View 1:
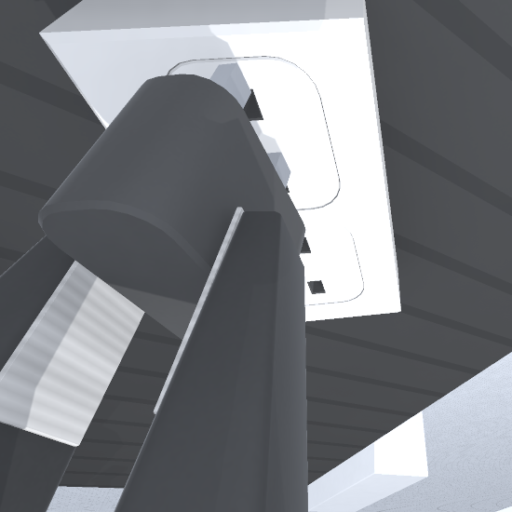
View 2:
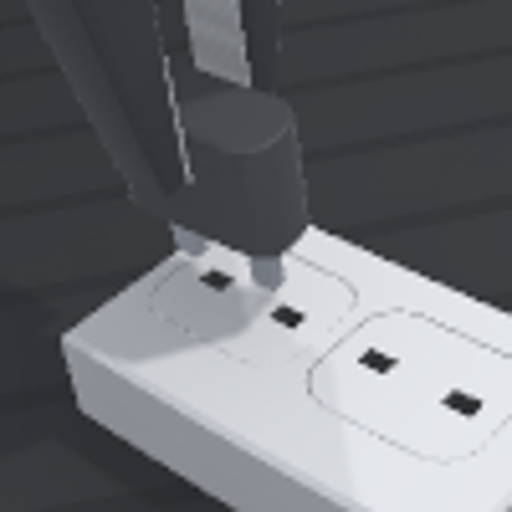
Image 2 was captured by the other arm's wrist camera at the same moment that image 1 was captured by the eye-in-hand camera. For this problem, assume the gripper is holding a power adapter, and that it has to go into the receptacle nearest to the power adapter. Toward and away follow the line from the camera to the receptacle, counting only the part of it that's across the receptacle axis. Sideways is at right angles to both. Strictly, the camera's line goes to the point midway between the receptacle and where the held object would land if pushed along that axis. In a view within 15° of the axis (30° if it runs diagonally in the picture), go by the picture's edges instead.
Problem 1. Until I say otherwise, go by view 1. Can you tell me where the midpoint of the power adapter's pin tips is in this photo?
[259, 123]

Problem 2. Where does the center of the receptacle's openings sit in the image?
[262, 147]

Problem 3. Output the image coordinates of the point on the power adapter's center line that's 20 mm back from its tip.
[234, 180]

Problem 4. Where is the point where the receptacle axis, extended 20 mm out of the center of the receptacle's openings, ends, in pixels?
[249, 196]

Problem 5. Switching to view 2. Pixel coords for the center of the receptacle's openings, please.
[251, 297]

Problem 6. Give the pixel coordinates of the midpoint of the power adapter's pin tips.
[230, 266]

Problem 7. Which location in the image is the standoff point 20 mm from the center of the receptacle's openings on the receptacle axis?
[241, 227]

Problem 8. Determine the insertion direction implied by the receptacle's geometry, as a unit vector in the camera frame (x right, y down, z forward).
[0.01, 0.85, 0.53]

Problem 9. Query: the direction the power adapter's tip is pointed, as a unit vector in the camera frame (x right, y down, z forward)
[0.03, 0.77, 0.64]

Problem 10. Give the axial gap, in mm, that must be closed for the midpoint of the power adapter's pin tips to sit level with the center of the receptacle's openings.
4 mm

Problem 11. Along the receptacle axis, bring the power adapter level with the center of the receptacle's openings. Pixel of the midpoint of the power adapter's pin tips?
[232, 278]

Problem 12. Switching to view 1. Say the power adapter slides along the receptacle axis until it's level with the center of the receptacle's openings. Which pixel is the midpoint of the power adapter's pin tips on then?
[262, 115]

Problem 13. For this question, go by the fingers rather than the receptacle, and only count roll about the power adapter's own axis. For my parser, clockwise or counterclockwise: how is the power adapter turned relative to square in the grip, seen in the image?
counterclockwise

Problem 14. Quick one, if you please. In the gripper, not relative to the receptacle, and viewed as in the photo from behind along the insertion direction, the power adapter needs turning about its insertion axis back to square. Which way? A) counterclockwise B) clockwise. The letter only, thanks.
B

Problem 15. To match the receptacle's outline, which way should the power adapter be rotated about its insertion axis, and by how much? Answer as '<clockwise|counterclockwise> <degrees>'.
clockwise 6

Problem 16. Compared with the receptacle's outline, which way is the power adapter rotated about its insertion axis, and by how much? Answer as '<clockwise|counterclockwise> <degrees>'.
counterclockwise 6

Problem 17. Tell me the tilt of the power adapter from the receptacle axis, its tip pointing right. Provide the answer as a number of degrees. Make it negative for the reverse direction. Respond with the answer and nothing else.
+4

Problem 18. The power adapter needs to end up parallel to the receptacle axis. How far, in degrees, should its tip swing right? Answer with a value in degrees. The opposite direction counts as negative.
-4

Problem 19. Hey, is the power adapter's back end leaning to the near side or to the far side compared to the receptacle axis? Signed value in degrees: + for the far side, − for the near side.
+7

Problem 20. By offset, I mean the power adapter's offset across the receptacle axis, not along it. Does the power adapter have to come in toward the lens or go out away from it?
out

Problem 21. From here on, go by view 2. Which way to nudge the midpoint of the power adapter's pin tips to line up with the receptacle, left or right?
right

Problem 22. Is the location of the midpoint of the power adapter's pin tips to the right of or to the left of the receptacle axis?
left
